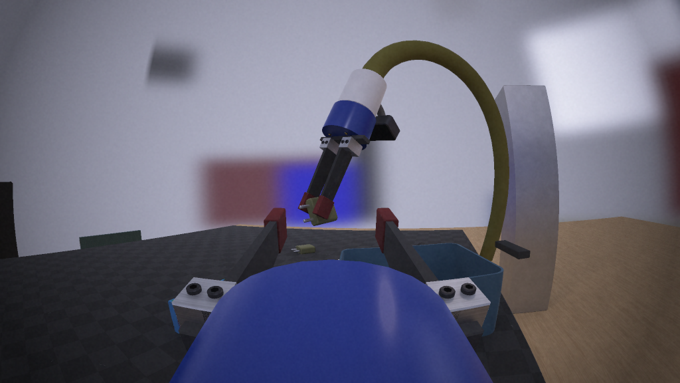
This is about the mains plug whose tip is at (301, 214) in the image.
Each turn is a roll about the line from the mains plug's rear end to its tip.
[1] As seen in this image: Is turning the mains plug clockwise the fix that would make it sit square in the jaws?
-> Yes
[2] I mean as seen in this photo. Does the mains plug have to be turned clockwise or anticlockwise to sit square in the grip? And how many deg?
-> Clockwise, 25 deg
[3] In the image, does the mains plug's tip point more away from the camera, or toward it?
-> Toward
